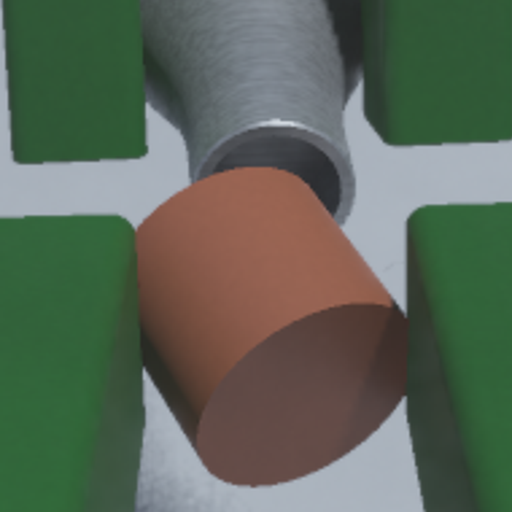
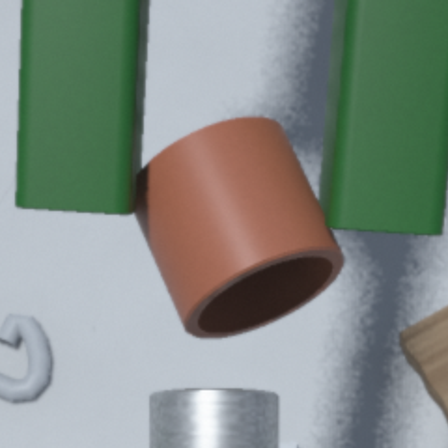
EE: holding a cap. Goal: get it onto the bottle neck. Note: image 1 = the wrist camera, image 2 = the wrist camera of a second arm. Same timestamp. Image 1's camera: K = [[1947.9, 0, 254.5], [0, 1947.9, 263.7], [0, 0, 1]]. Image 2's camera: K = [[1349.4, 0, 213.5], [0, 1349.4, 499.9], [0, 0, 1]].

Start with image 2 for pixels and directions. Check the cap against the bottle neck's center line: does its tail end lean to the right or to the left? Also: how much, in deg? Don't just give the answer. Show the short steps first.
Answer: Leading end at (265, 296)
10 mm back along its center line: (232, 223)
If it were straight, that would be at (265, 210)
The difference has a component of 33.1 px to the left
At about 8.53 px/mm, that's 33.1 / 8.53 = 3.9 mm
Its tail end leans asin(3.9 / 10) = 23° that way, so its leading end points to the right
Answer: 23 deg left

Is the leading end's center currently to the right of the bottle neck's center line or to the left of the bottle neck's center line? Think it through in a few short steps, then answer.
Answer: Leading end at (265, 296), bottle neck at (214, 394)
Gap along the axis ≈ 11.3 mm
Pushed straight on, it lands at (265, 393)
Its miss has a component of 51.6 px to the right
Scale that way ≈ 8.58 px/mm
Offset = 51.6 / 8.58 = 6.0 mm
Answer: right

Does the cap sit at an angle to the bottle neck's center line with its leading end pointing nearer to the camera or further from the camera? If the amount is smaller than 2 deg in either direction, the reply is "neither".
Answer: nearer

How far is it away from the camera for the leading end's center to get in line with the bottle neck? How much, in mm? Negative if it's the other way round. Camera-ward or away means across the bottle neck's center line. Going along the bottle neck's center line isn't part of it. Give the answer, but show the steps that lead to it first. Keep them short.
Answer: Image 2: leading end at (265, 296), bottle neck at (214, 394)
Image 1: leading end at (215, 257), bottle neck at (273, 194)
Let g be the gap along the axis, d the offset away from image 2's camera, and s the offset to the right in image 2
s ≈ 6.0 mm
In image 2 it looks 11.4 mm out along the axis: 1.0 g - 0.1 d = 11.4
In image 1 it looks 4.6 mm out along the axis: 0.53 g + 0.84 d - 0.12 s = 4.6
Solving: g = 11.3 mm, d = -0.8 mm
Answer: 0.8
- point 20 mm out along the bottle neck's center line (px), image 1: (293, 319)
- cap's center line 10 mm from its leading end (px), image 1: (267, 335)
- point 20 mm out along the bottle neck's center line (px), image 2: (214, 223)
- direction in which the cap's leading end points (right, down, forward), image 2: [0.38, 0.90, -0.22]
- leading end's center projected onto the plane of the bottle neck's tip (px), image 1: (208, 189)

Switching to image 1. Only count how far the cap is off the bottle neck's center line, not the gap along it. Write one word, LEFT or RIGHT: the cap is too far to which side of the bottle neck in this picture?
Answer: LEFT

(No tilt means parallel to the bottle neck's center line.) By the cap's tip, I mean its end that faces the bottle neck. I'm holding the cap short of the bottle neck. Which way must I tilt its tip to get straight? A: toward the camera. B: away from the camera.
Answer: B
